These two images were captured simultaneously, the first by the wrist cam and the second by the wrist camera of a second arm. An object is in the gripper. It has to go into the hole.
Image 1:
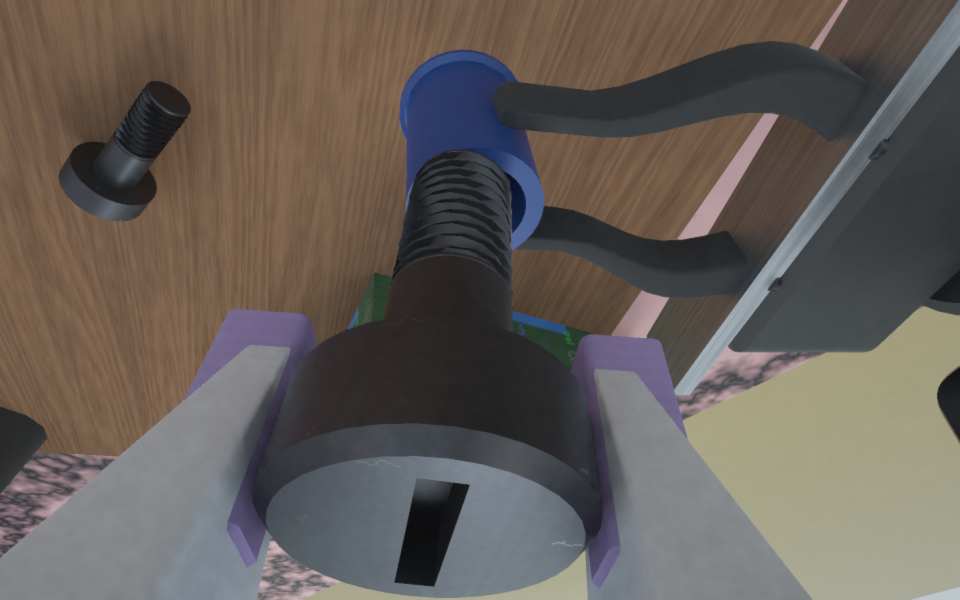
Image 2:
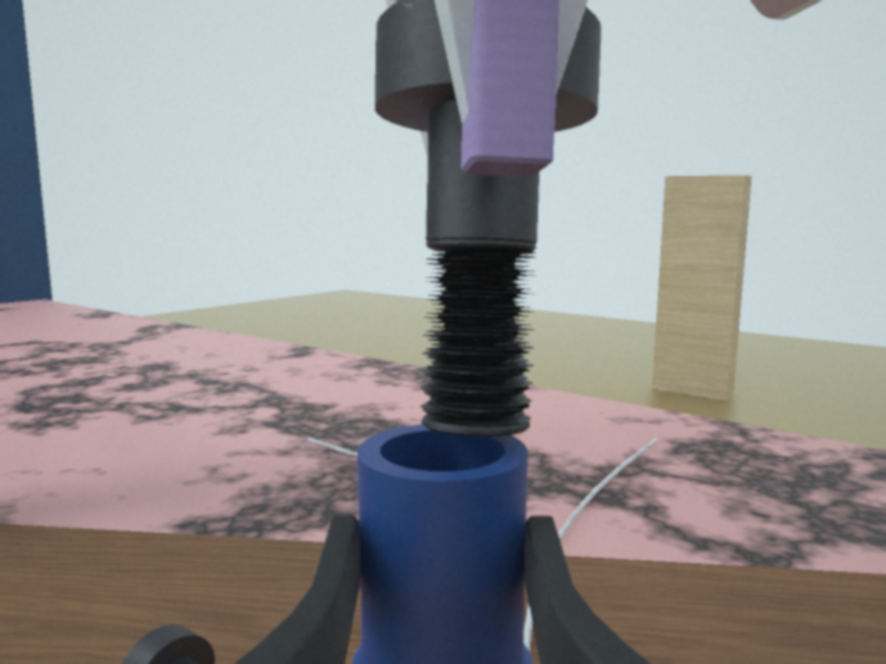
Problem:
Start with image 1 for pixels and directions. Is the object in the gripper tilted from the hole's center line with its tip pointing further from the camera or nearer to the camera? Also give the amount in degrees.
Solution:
3° further

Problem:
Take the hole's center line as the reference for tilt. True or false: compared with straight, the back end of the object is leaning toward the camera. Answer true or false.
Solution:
true

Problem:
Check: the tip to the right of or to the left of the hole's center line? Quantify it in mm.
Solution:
2 mm left

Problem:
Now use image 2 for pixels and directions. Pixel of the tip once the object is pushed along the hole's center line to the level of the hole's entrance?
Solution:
[475, 441]

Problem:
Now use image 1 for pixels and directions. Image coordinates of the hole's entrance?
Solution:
[475, 209]

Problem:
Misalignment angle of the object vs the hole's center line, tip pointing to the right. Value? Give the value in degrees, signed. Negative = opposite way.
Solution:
6

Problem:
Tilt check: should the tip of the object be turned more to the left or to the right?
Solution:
left

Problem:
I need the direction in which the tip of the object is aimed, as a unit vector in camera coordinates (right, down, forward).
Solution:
[0.03, -0.68, 0.73]

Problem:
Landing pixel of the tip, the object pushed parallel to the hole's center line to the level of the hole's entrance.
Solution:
[460, 184]

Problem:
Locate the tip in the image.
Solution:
[461, 192]

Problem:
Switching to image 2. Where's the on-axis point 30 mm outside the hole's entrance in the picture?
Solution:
[442, 228]

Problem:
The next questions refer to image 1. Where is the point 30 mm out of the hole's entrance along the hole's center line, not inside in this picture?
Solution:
[494, 346]

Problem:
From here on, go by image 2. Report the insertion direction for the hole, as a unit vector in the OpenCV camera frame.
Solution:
[0.00, 0.98, 0.19]

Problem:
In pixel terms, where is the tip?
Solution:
[475, 426]

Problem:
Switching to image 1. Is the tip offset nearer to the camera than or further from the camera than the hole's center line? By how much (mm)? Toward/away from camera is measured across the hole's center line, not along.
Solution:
5 mm nearer

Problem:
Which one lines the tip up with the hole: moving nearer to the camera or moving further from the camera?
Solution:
Further

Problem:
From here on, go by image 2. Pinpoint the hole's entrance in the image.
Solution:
[442, 448]

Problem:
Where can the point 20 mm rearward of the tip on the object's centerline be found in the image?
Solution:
[479, 284]

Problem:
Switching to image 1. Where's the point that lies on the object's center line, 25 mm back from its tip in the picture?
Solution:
[450, 298]
